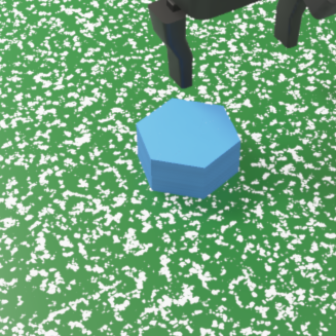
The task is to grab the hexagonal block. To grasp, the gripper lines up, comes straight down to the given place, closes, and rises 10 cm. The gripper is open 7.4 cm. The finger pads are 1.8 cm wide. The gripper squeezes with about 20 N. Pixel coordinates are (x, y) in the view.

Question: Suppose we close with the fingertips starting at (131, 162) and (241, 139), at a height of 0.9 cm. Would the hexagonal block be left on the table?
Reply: No.
